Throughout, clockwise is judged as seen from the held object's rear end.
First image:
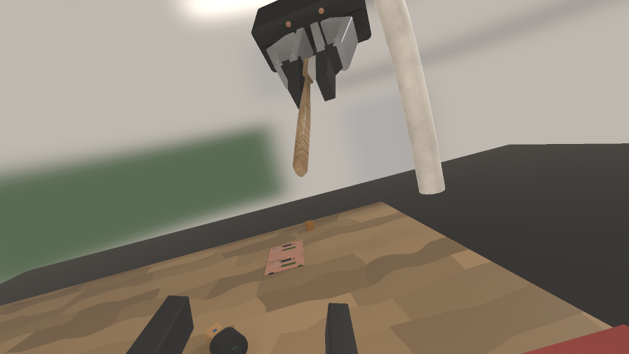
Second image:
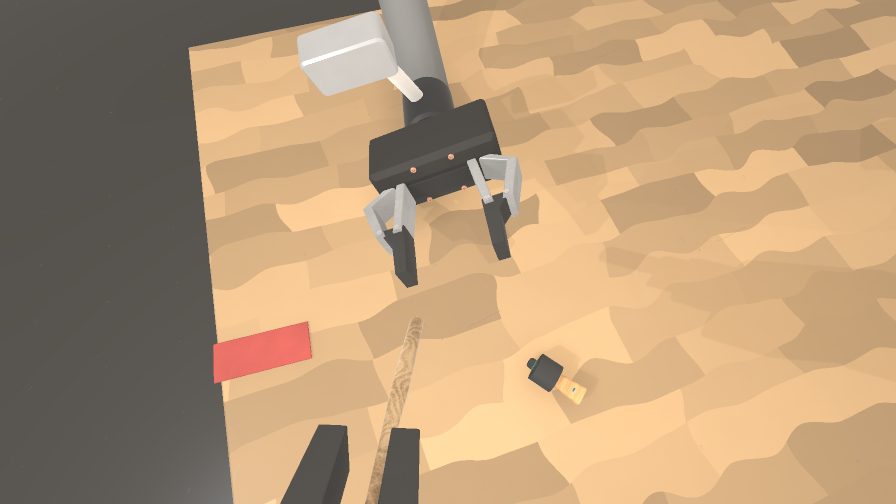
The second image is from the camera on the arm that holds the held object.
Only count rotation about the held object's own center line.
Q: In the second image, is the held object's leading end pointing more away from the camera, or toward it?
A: Away

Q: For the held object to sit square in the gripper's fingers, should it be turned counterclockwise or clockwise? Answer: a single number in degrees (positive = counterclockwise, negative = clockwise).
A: 8

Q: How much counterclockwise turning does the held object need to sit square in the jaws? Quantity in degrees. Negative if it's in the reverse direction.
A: 8
